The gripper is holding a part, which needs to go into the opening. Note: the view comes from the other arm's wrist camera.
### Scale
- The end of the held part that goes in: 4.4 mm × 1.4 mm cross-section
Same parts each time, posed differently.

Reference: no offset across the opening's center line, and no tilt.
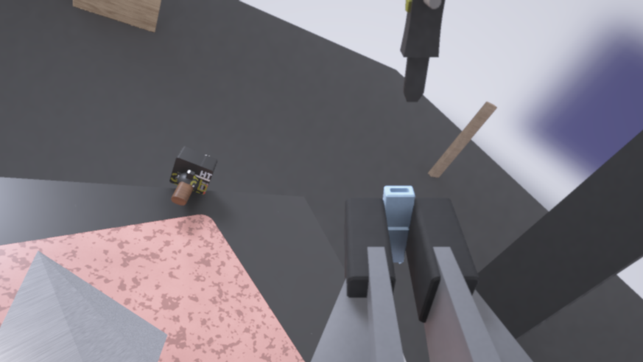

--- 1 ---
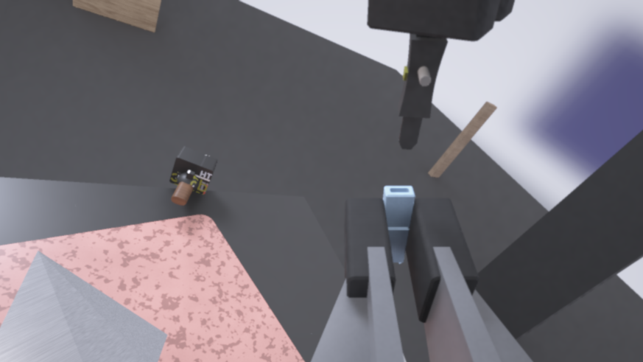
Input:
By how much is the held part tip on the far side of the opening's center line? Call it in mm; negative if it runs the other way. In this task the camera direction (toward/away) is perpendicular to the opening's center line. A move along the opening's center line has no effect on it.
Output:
2

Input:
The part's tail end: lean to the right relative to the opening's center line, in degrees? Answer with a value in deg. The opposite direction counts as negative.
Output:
3

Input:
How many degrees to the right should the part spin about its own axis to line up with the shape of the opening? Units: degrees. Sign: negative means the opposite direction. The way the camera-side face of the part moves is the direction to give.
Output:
5
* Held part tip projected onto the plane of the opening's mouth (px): (401,185)

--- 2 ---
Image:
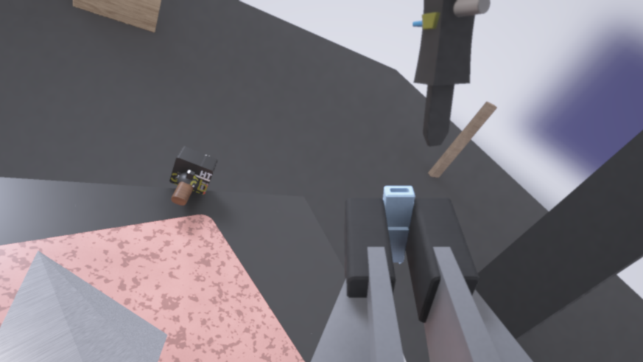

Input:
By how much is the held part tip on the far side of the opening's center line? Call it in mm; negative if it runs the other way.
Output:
-21

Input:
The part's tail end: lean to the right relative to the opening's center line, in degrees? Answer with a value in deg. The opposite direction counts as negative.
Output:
-4

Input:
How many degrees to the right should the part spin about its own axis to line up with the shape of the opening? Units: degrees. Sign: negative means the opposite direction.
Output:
-23
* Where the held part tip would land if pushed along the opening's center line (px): (413,250)

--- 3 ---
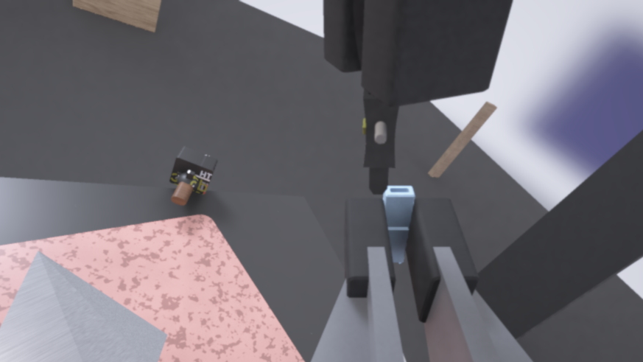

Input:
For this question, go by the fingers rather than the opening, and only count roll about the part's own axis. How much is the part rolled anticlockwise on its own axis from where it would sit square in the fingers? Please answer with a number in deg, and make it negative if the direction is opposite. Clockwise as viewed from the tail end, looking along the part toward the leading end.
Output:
-28

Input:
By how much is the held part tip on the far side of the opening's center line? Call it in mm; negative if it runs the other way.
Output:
-7

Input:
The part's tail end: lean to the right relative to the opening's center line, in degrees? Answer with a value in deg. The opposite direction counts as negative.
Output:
-2

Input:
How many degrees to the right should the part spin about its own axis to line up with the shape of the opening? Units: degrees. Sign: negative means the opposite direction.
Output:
6
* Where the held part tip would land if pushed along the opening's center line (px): (377,204)

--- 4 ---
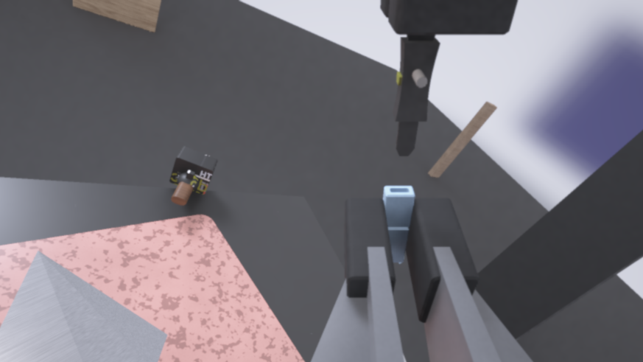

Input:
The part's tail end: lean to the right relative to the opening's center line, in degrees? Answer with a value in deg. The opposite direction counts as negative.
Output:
0

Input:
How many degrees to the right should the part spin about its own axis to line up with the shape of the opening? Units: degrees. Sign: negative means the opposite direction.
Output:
0
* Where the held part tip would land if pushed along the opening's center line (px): (399,190)

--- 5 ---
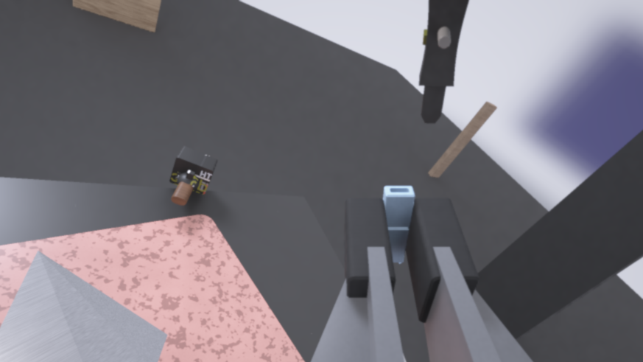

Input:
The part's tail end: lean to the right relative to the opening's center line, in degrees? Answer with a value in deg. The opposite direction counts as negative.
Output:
-2

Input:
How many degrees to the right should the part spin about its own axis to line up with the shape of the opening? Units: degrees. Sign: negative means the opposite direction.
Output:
11
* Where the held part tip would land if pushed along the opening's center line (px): (417,190)

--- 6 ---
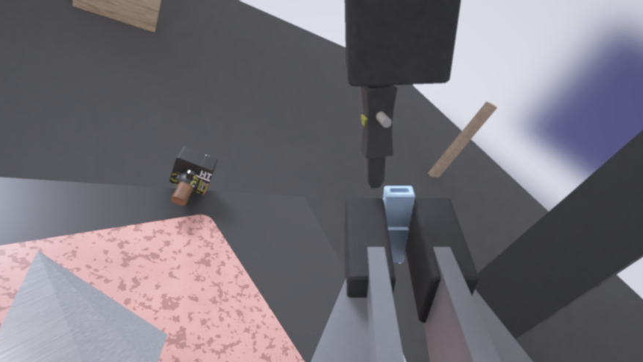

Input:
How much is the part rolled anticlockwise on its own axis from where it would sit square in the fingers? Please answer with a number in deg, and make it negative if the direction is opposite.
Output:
11

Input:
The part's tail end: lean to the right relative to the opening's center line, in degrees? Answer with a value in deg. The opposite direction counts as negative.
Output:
-3

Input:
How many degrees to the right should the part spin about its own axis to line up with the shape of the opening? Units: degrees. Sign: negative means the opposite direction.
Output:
-11
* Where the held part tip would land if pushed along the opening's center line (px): (375,188)

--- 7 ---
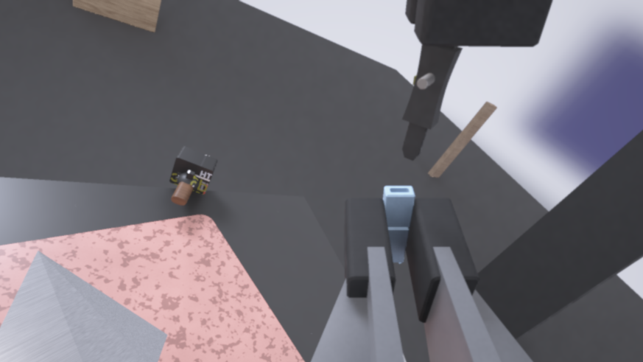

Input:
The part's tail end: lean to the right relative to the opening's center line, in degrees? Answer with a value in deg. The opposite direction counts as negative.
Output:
7

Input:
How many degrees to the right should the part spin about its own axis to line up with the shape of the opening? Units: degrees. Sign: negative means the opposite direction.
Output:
32
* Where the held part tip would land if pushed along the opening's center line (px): (404,190)
